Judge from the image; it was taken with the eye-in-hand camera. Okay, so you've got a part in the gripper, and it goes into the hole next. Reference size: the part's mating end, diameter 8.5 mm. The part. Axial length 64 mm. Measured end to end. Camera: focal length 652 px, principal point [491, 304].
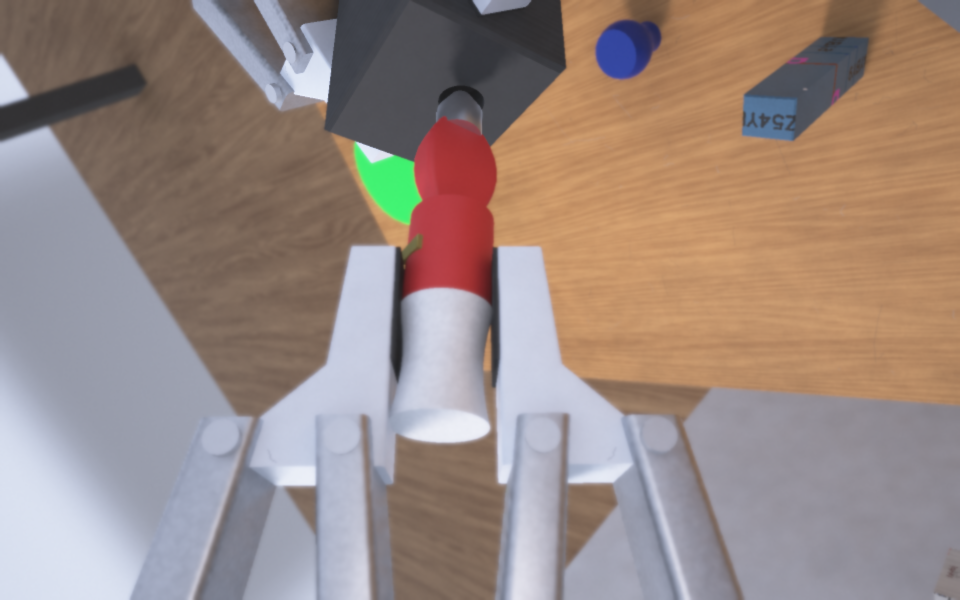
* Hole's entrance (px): [461, 102]
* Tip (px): [460, 98]
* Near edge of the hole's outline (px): [461, 85]
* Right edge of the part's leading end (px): [471, 99]
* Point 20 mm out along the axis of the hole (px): [460, 186]
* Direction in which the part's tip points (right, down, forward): [0.03, -0.87, 0.49]
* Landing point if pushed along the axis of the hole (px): [460, 87]
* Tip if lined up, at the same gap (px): [461, 113]
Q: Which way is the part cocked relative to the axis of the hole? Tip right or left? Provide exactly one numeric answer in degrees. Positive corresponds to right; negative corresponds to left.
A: 3
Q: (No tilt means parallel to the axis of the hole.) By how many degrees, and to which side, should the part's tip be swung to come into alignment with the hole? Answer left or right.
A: 3 degrees, left
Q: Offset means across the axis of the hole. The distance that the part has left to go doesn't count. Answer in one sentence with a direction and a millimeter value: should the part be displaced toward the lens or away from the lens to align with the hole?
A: It should be displaced 3.9 mm away from the lens.
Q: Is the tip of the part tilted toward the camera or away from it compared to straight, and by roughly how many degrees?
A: Away from the camera, 4°
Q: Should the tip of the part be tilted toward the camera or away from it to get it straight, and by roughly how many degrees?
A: Toward the camera, 4°
